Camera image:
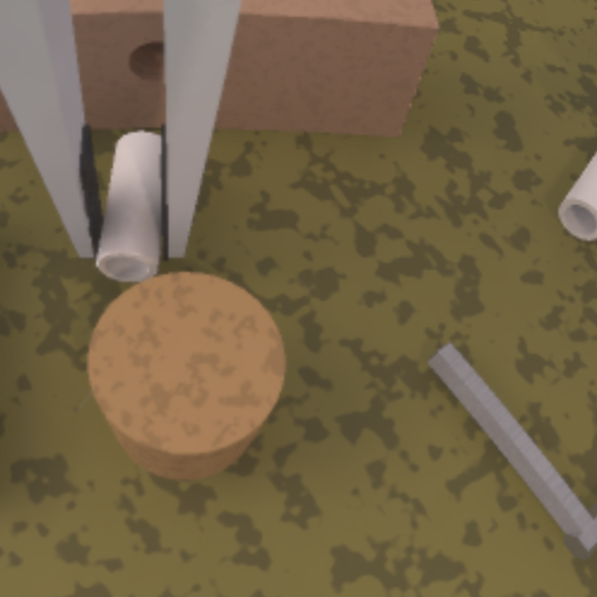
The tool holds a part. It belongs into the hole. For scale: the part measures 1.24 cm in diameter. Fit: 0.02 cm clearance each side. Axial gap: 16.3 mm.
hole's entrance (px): (157, 62)
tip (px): (144, 149)
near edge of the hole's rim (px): (158, 42)
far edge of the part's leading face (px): (144, 166)
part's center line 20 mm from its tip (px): (133, 224)
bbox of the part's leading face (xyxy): [116, 131, 172, 166]
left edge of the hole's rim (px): (128, 61)
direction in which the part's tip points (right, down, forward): [0.11, -0.95, 0.31]
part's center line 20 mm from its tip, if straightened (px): (142, 224)
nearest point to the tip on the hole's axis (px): (156, 117)
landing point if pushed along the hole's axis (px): (146, 95)
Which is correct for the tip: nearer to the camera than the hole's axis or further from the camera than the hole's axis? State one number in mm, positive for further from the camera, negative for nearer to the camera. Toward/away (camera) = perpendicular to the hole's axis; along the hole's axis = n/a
11
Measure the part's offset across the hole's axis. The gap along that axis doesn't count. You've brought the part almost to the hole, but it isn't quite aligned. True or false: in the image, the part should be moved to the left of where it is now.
False
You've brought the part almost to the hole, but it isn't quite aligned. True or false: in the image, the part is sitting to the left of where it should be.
True
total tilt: 5°
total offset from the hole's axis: 11 mm
